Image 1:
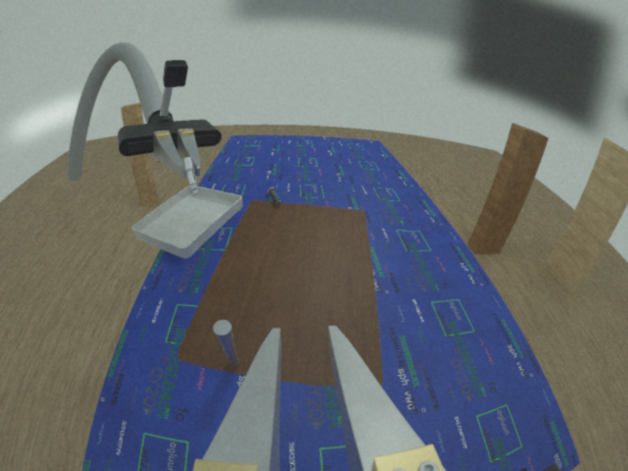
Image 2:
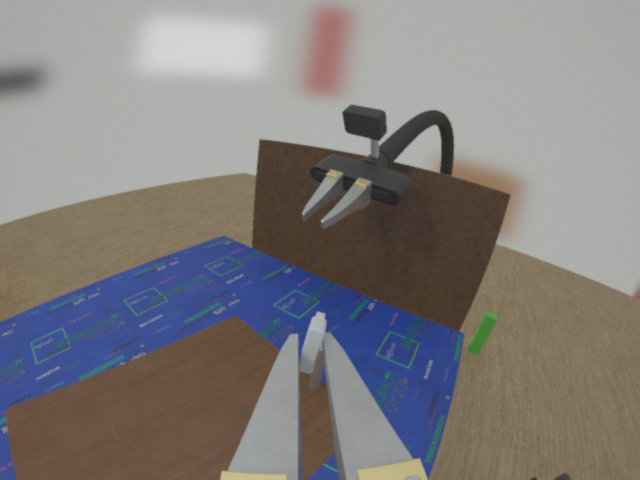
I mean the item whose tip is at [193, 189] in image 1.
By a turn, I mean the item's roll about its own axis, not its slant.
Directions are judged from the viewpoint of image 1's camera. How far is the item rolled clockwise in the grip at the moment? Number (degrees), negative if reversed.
-17.6

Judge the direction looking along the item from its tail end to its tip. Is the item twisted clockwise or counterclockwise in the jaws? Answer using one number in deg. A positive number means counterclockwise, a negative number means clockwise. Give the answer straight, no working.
-17.6

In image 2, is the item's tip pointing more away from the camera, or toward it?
away
